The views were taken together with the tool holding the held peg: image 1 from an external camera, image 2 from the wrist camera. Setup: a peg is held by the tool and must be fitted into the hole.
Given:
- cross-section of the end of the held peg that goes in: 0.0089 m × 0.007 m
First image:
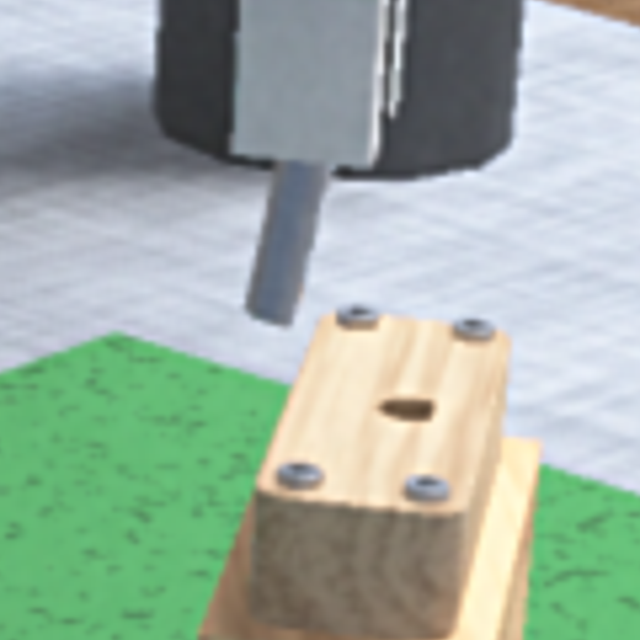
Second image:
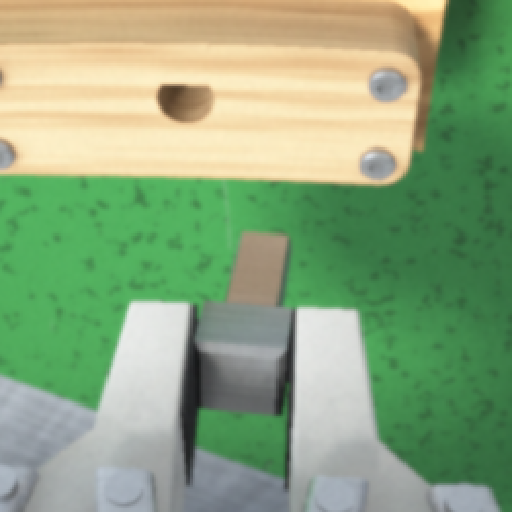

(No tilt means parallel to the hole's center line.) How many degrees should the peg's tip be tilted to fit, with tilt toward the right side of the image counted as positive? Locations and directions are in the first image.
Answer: 9°
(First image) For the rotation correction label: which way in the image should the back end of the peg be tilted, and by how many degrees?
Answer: Left, 9°
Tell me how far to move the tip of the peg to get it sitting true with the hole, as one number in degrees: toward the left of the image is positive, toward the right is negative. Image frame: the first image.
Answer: -9°
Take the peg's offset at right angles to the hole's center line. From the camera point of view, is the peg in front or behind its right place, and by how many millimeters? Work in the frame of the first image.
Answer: In front, 12 mm
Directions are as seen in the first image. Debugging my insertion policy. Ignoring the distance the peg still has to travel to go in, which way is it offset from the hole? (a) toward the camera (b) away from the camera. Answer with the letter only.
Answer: a
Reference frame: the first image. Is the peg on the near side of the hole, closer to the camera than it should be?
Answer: Yes
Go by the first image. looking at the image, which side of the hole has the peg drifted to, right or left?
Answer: left
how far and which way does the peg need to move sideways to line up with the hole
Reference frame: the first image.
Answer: 19 mm right
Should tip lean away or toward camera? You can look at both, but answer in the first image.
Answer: away
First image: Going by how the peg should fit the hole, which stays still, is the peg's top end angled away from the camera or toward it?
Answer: The top end is angled 3 degrees away from the camera.
